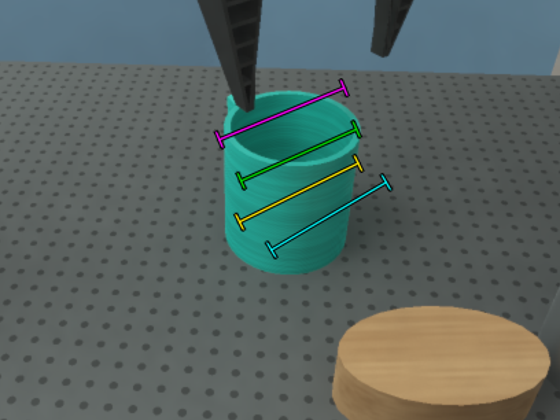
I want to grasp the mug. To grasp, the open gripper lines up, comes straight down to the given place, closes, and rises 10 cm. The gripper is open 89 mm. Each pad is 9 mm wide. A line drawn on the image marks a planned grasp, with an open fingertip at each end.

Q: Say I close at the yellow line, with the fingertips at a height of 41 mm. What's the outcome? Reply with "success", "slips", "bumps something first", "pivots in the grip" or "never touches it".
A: success
